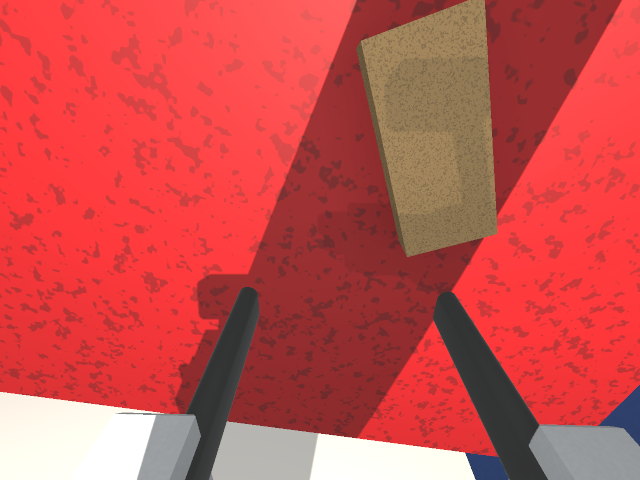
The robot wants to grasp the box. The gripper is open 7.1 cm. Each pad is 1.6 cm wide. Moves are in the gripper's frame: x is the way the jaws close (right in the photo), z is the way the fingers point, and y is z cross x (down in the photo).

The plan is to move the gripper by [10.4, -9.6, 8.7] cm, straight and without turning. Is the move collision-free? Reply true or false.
false
